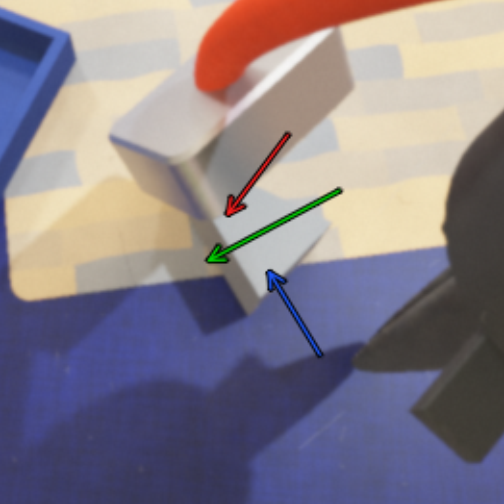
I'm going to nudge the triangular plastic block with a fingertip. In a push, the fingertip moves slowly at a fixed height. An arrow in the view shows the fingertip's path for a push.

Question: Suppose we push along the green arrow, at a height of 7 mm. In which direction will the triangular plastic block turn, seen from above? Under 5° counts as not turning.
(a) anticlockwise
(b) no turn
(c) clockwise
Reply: c
